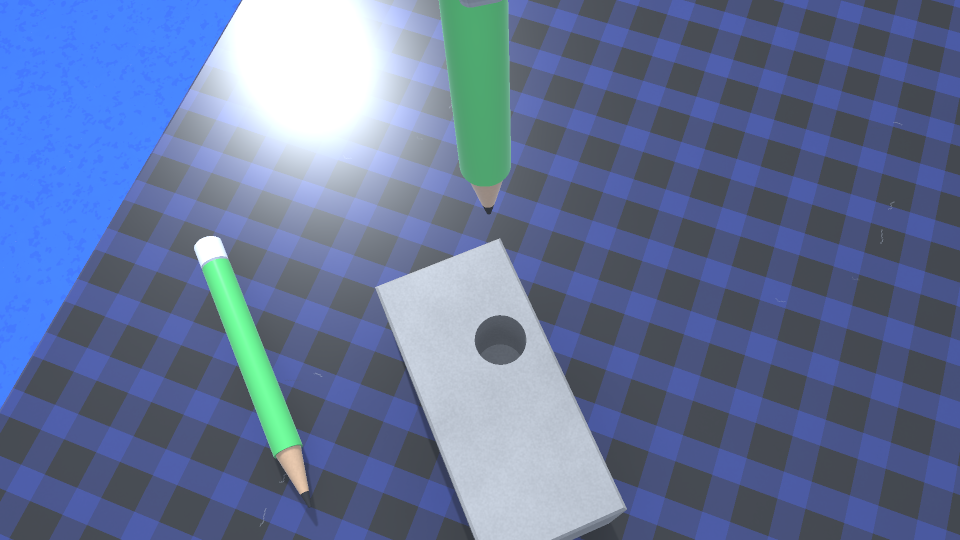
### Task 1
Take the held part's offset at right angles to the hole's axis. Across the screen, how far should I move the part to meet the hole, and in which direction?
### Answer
2.8 mm to the right

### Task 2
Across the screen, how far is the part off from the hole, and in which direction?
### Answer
2.8 mm to the left

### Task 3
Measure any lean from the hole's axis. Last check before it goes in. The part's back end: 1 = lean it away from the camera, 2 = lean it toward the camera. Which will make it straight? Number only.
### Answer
2

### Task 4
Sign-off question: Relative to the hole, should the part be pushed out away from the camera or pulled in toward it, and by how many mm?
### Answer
In toward the camera, 4.0 mm
